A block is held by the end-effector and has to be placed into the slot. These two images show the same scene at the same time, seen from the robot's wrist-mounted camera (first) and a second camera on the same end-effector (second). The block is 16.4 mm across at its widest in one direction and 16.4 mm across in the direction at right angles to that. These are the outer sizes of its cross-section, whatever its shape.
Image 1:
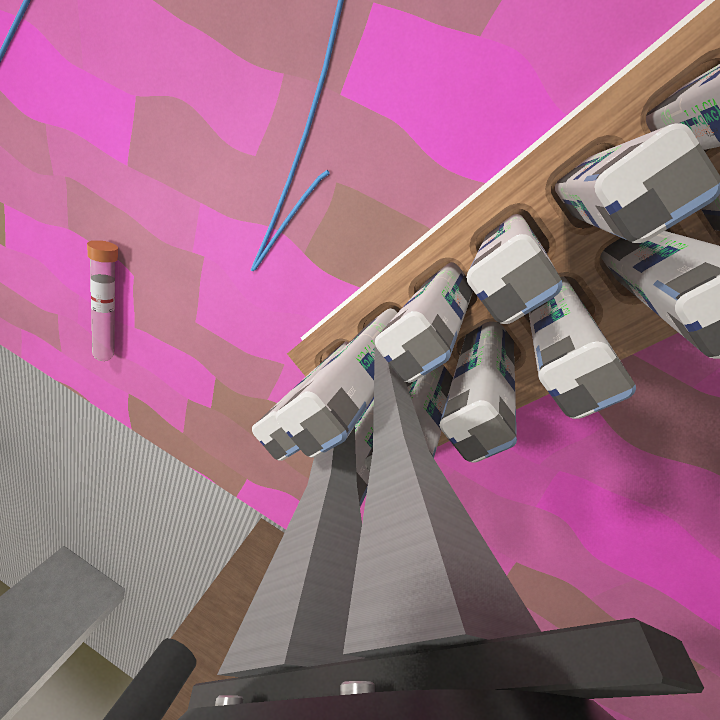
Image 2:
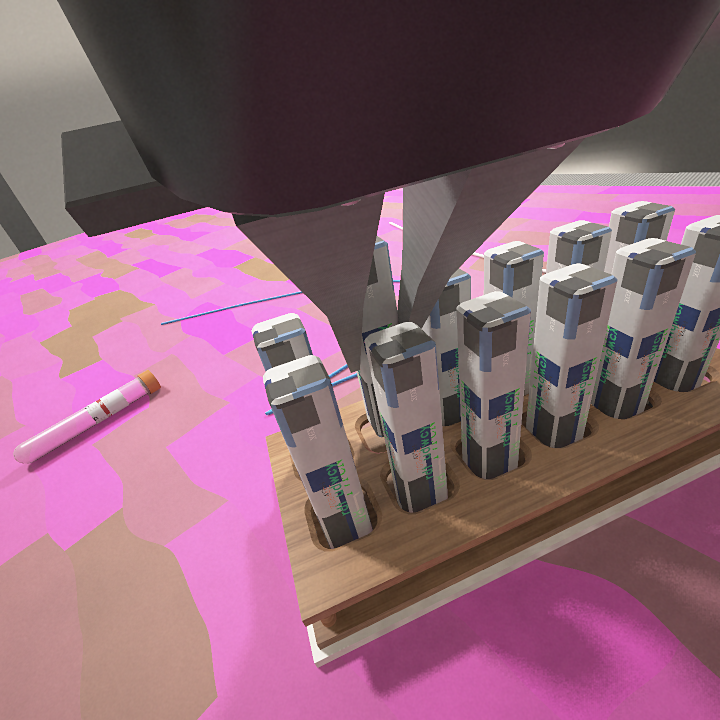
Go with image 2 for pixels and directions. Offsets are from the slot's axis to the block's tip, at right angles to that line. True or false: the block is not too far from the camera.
False

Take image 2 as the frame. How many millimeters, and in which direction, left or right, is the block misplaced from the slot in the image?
2 mm, right

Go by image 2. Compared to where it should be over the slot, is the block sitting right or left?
right

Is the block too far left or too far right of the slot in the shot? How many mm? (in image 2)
Right, 2 mm
